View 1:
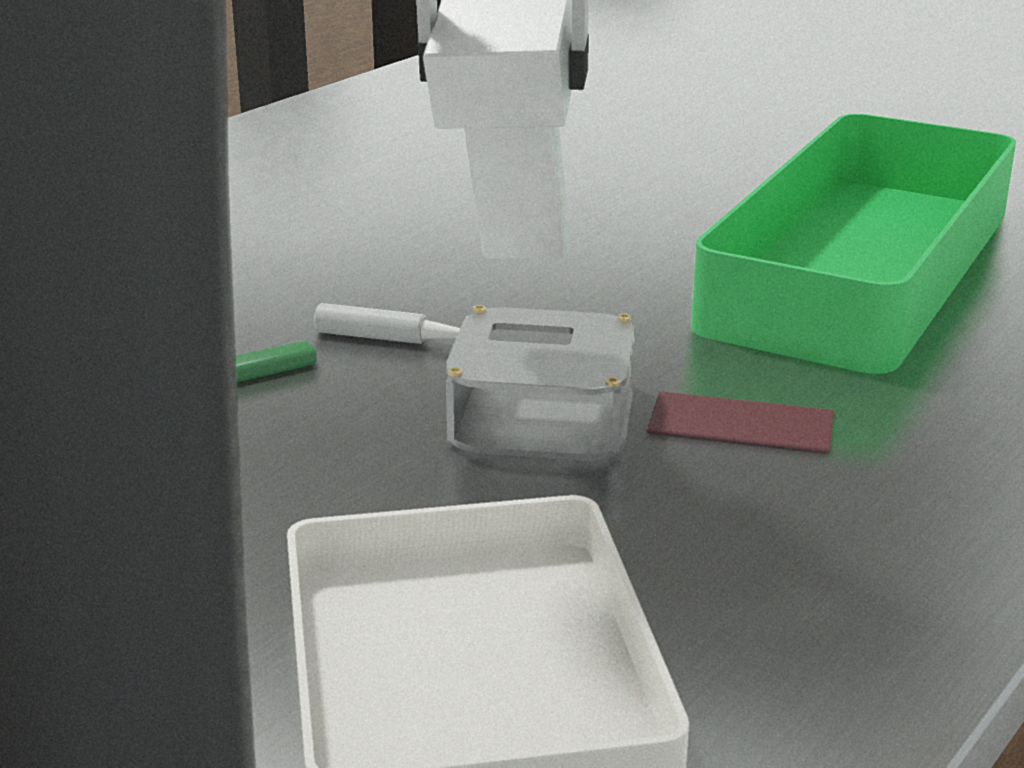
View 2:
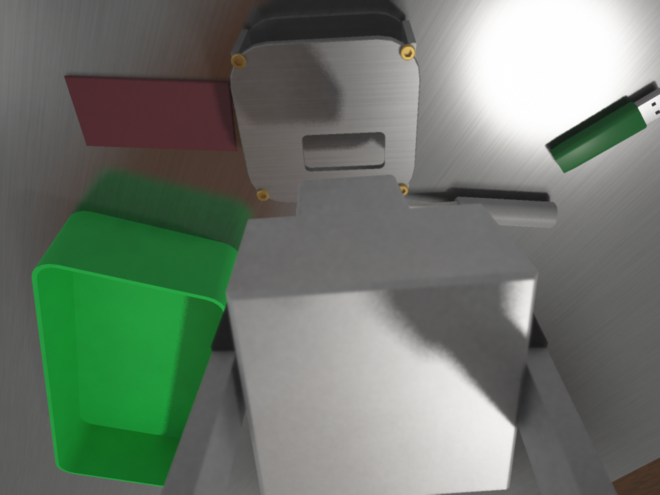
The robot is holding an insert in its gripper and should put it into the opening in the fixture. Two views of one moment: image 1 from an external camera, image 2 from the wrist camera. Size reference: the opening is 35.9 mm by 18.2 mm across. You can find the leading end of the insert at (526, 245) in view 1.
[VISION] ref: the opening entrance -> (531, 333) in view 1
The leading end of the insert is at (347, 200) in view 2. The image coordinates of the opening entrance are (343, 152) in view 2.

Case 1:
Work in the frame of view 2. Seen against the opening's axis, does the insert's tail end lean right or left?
Right
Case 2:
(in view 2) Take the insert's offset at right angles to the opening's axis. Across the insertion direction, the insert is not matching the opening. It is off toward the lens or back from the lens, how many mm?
Toward the lens, 4.9 mm.
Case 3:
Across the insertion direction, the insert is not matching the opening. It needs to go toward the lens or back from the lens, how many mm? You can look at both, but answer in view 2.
Back from the lens, 4.9 mm.
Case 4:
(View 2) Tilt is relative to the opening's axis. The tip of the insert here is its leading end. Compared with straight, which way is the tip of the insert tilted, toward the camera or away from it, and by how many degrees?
Away from the camera, 16°
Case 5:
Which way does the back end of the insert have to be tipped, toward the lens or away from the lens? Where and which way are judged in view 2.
Away from the lens
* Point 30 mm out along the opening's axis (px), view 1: (531, 269)
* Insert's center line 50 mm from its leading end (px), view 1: (514, 144)
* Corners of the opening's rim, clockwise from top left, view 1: (493, 322), (574, 327), (570, 345), (486, 340)
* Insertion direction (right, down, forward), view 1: [0.00, 0.89, 0.46]
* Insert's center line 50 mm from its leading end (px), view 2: (359, 263)
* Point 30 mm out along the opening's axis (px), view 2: (343, 191)
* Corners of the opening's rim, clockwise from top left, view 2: (301, 135), (385, 131), (384, 168), (305, 171)
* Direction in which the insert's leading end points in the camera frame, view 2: [-0.03, -0.43, 0.90]
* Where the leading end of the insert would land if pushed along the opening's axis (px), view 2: (347, 142)
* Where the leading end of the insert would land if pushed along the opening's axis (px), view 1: (525, 338)
